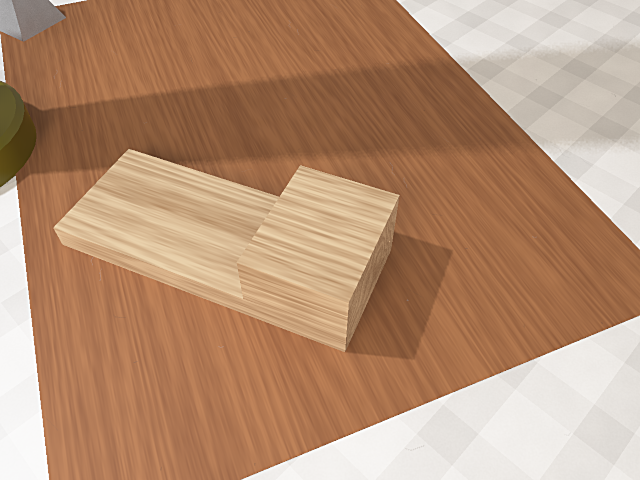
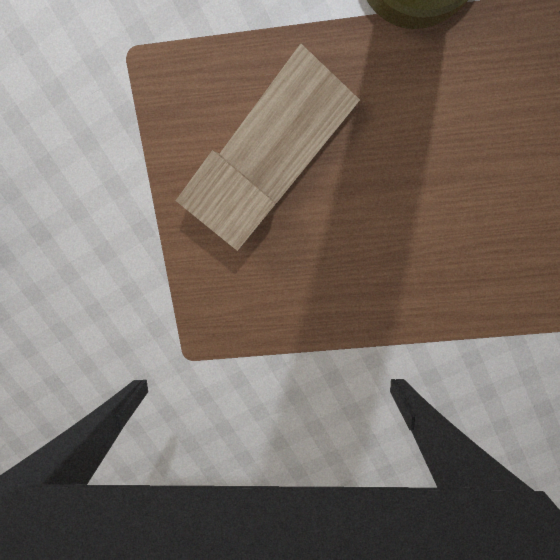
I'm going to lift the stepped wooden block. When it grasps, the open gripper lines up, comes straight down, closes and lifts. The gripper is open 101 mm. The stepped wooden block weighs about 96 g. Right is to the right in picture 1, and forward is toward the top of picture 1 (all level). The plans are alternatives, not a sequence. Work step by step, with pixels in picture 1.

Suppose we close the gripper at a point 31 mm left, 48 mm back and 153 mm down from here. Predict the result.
Open fingertips: (343, 176) and (429, 351)
Their height above the table: 8 mm
Way in: clear.
The fingers overlap it by 28 mm from their tips.
They meet a corner or a slope.
That's too steep for friction to hold.
Answer: It slips out as the fingers close.

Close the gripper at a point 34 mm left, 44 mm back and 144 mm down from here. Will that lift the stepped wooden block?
Open fingertips: (337, 157) and (422, 330)
Their height above the table: 18 mm
Way in: clear.
The fingers overlap it by 19 mm from their tips.
They meet a corner or a slope.
That's too steep for friction to hold.
Answer: No

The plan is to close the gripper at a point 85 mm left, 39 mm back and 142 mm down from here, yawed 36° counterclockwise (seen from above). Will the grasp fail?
Open fingertips: (174, 175) and (353, 278)
Their height above the table: 19 mm
Way in: a finger hits the stepped wooden block at (360, 248).
Answer: Yes.
